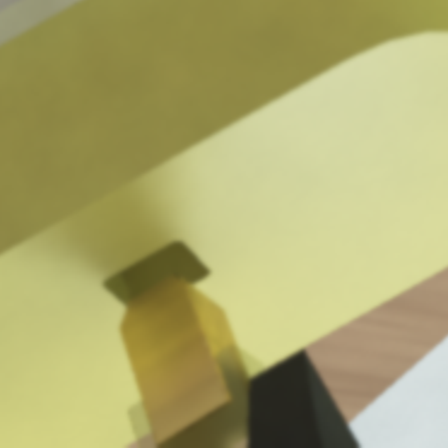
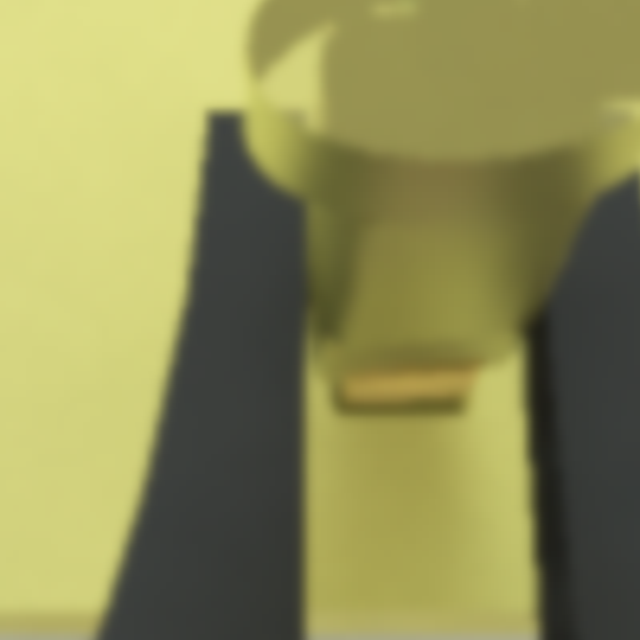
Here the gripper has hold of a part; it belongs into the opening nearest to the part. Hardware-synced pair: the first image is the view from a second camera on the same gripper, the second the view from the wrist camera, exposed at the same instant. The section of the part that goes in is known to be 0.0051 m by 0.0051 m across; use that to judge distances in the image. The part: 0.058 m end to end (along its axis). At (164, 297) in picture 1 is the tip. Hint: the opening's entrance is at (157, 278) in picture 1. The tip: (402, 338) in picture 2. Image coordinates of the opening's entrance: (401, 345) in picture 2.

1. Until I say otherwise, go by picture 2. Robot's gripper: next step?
Roll the part 5° clockwise, as seen from its rear end. Then push it straight in.

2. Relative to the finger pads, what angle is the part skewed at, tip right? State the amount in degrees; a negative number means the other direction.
-1

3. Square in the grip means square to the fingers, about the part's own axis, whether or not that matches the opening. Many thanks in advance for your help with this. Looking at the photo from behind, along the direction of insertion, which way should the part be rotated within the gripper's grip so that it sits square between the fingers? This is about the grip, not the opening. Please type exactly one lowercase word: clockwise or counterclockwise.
clockwise
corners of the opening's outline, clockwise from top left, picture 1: (98, 283), (179, 237), (214, 273), (136, 316)
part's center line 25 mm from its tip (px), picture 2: (428, 238)
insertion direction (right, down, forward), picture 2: [-0.01, 0.17, 0.99]
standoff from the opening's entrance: 1.3 mm
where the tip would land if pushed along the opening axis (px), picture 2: (401, 342)
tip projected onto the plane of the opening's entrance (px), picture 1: (158, 278)

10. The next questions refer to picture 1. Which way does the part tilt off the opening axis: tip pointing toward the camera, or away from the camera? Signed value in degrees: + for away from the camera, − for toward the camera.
0

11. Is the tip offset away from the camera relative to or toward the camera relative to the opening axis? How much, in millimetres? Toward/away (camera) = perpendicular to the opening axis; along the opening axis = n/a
away, 0.1 mm
